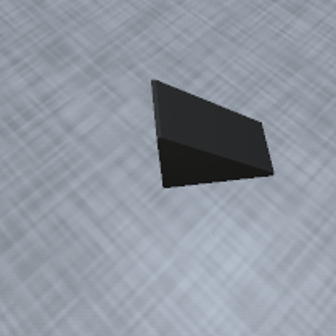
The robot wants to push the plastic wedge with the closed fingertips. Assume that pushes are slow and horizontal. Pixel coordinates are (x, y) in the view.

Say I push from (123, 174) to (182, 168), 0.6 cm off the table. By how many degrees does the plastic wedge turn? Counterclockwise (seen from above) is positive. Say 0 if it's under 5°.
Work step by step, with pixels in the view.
In the view, it goes mostly right.
The center of mass is at (198, 140). Projected to the push's height, it's at (198, 151).
The push's line passes below the center of mass.
Pushing right, below the center of mass, turns it counterclockwise.
Answer: 19
